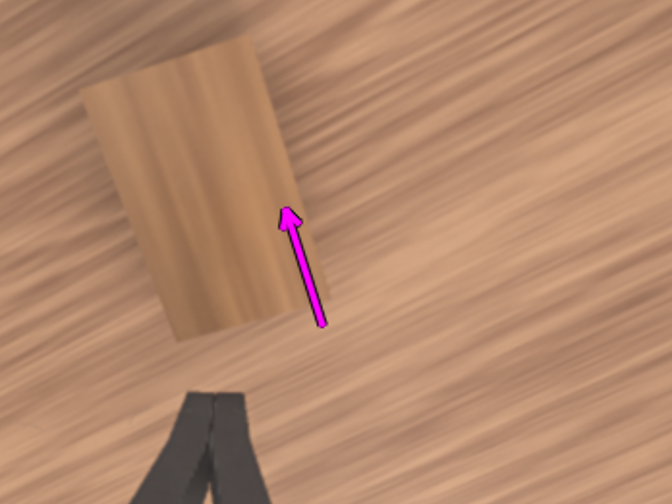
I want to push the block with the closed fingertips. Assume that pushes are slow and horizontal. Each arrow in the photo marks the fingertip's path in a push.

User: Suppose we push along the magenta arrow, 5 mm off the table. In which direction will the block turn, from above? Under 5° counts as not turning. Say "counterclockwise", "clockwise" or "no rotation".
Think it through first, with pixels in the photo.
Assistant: The push goes from [322, 324] to [286, 210].
In the photo, it goes mostly up.
The center of mass is at [216, 183]. Projected to the push's height, it's at [219, 174].
The push's line passes right of the center of mass.
Pushing up, right of the center of mass, turns it counterclockwise.
Answer: counterclockwise
